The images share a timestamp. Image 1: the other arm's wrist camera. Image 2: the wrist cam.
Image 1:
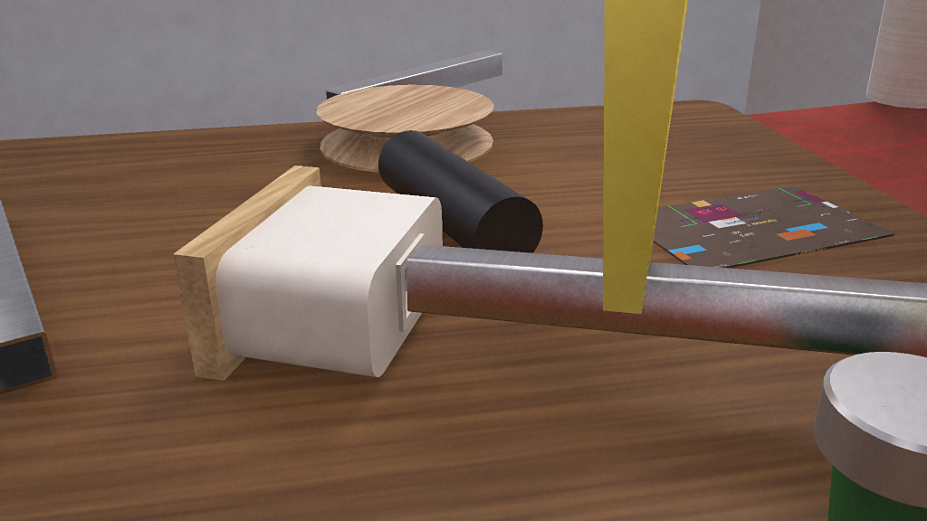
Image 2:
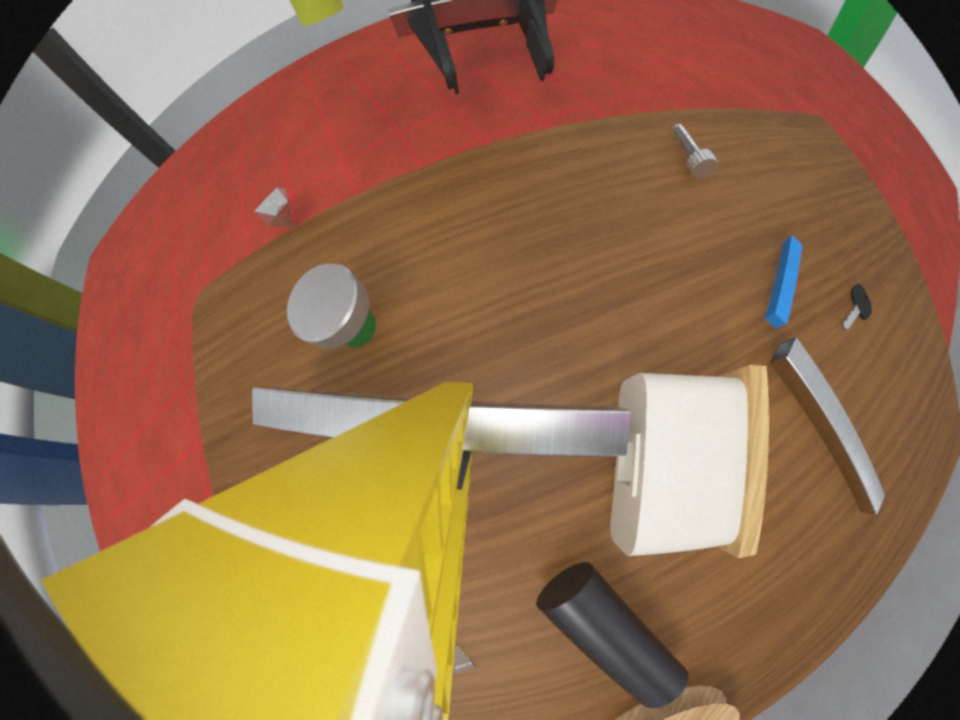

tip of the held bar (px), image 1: (416, 277)
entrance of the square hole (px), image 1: (414, 282)
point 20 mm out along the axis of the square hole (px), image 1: (481, 290)
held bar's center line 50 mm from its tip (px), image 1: (604, 293)
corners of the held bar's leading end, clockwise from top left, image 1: (407, 257), (424, 243), (424, 295), (407, 312)
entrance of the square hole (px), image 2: (625, 462)
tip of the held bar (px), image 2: (621, 429)
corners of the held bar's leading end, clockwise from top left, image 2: (616, 405), (630, 410), (626, 456), (612, 446)
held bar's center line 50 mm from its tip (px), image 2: (473, 425)
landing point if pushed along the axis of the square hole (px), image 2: (634, 430)
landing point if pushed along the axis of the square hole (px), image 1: (399, 275)

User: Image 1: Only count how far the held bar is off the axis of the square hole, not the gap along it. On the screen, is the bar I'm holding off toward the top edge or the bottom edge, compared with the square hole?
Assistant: top

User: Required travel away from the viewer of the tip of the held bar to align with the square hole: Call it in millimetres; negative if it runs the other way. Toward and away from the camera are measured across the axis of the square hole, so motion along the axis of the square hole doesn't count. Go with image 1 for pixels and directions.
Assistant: 14.3

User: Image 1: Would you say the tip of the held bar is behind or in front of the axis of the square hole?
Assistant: in front

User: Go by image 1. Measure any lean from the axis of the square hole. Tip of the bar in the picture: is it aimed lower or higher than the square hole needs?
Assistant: lower

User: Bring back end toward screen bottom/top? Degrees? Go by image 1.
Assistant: Toward screen bottom, 2°

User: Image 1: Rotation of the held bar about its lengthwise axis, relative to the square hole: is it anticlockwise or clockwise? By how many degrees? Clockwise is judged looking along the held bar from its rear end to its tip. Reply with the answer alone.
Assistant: clockwise, 11°

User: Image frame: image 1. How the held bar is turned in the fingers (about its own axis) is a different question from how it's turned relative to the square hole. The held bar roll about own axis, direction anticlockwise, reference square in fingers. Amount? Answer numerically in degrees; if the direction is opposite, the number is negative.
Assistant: 16

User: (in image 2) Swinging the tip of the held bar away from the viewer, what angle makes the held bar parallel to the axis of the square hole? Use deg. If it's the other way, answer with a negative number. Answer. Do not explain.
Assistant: -1

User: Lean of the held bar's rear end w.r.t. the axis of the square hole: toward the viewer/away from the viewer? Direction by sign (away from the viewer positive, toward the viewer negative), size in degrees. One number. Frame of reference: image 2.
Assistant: -1
